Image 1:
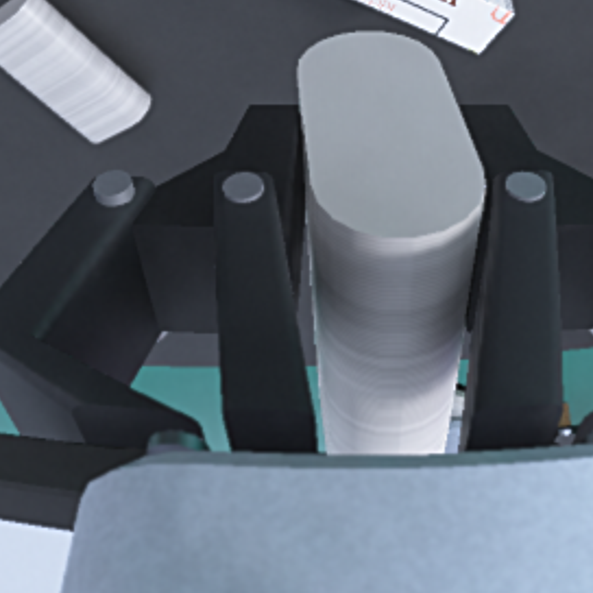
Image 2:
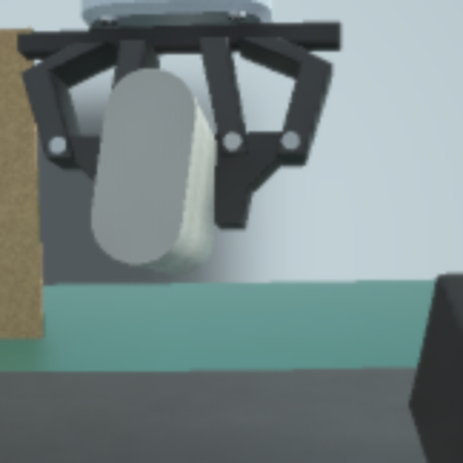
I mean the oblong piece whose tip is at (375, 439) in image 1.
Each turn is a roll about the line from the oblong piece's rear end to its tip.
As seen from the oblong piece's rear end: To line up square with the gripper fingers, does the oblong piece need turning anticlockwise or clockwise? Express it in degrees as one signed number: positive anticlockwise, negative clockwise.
-7
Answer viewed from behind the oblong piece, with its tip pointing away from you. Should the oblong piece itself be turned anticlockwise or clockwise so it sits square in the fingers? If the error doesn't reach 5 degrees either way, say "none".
Clockwise
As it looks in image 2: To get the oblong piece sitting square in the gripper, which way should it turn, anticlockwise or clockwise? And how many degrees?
Anticlockwise, 7 degrees
